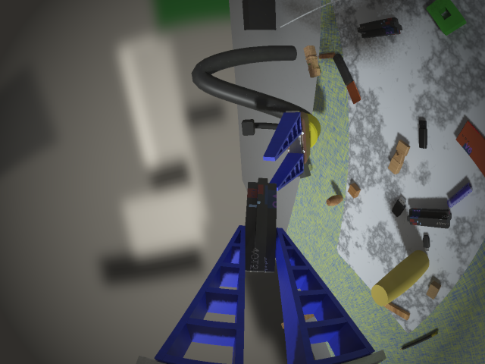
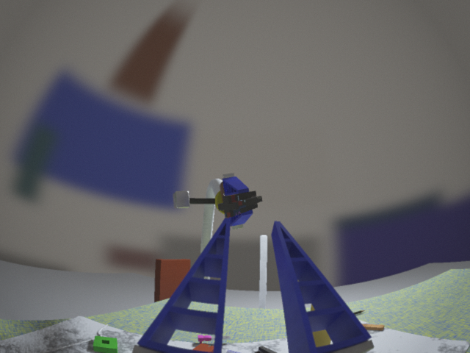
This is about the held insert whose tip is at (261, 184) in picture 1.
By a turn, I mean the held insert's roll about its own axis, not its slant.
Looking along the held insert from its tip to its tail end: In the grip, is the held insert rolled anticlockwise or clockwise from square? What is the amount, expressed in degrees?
clockwise, 3°
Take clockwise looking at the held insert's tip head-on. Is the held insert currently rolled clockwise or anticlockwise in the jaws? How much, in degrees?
clockwise, 3°
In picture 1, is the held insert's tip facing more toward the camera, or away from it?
away
